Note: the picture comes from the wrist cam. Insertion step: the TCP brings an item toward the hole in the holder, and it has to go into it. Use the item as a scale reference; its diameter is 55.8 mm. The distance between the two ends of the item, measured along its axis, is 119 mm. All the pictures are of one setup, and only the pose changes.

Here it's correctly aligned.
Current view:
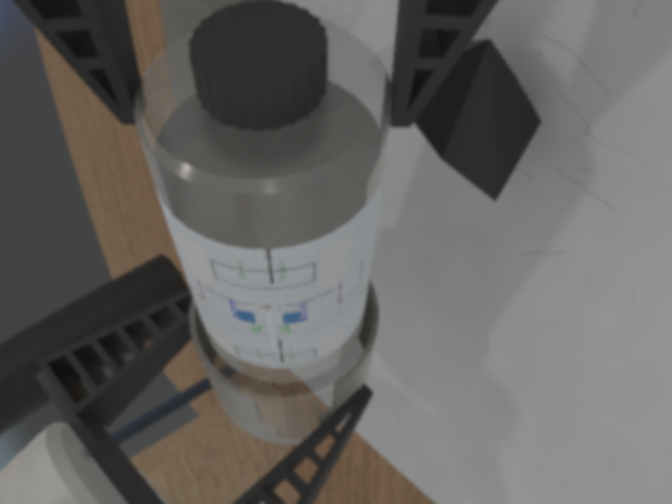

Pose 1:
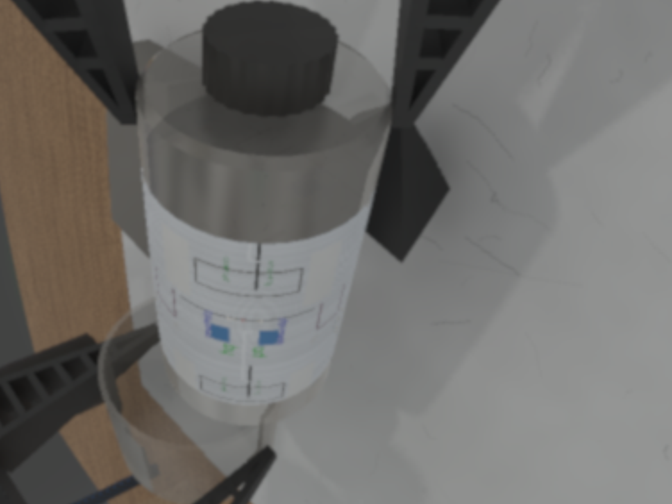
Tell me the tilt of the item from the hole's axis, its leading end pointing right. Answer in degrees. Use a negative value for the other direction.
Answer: 0
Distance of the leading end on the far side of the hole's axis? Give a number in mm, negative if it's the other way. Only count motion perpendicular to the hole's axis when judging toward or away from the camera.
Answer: -4.0
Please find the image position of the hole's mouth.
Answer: (190, 364)
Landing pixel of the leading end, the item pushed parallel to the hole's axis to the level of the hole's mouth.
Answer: (245, 374)

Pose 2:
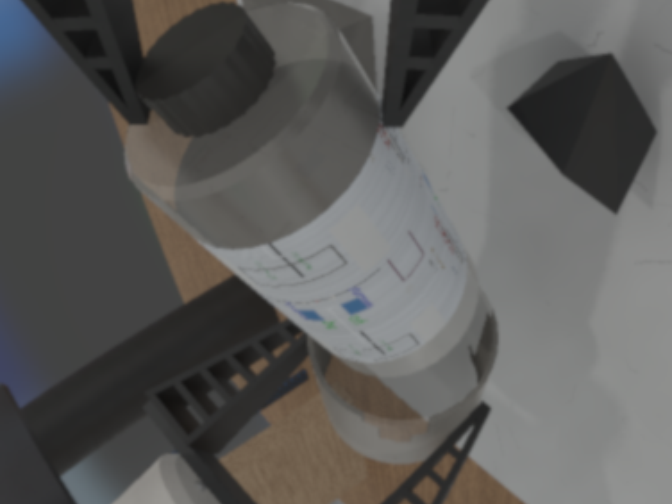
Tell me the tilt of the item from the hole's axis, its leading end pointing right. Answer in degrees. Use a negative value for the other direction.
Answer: 21
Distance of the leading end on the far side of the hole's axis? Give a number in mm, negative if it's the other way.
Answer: 6.6
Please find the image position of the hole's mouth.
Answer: (403, 333)
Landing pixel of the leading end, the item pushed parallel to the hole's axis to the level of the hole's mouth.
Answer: (399, 316)

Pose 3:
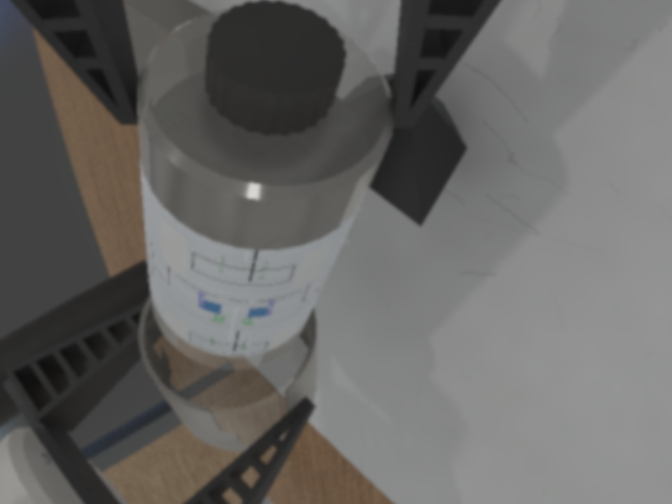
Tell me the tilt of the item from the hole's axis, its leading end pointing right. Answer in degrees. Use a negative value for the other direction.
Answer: -10
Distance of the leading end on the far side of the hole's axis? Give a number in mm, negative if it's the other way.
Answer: 3.8
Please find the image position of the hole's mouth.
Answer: (226, 327)
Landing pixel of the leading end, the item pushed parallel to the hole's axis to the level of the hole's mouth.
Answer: (235, 315)

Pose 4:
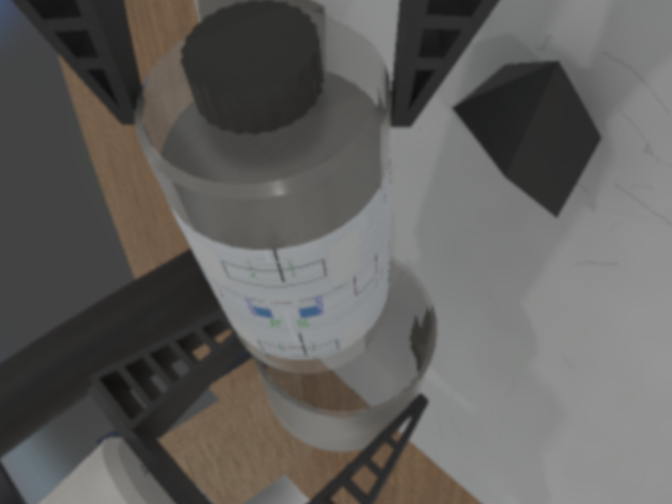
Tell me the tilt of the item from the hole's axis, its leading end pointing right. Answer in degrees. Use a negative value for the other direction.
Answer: 4
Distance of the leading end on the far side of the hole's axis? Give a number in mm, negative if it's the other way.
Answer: 8.2
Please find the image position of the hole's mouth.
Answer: (342, 325)
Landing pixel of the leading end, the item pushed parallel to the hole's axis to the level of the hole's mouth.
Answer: (309, 305)

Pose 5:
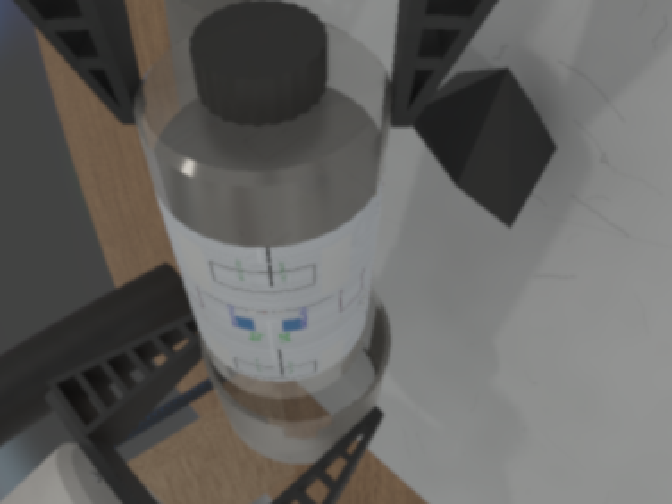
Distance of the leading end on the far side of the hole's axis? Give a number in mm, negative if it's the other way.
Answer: 2.0
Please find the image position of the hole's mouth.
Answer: (295, 335)
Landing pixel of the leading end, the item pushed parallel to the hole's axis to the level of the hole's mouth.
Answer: (284, 331)

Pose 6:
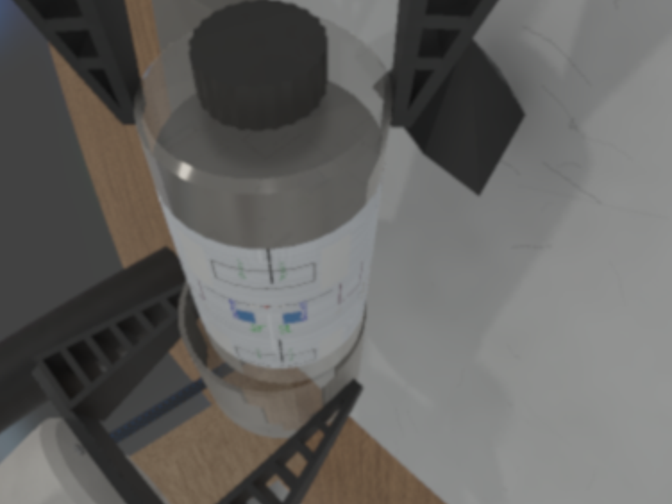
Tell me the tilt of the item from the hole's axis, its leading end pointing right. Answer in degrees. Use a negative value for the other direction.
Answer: -1
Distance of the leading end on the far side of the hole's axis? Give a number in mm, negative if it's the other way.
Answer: -2.5
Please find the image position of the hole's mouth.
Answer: (271, 306)
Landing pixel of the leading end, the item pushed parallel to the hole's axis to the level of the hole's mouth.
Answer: (283, 311)

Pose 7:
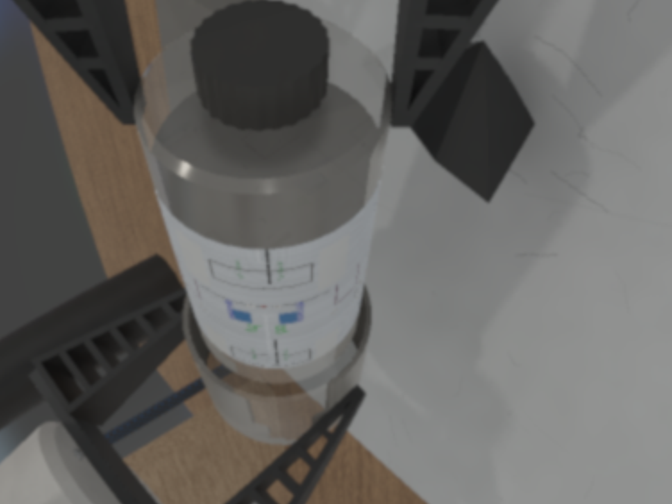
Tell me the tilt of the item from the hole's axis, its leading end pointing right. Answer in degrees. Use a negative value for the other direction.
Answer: -1
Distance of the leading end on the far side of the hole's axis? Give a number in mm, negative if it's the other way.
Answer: -0.1
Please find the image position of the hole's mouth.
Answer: (276, 311)
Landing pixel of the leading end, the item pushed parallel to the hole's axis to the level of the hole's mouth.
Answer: (278, 311)
